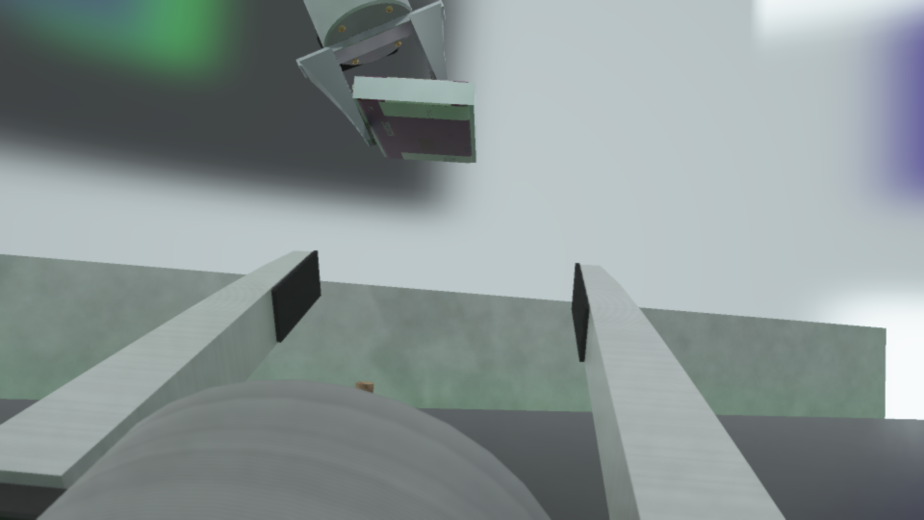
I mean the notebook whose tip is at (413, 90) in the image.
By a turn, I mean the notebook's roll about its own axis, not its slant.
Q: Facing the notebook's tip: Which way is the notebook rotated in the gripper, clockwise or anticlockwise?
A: clockwise

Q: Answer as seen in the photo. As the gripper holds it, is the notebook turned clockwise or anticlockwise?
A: clockwise
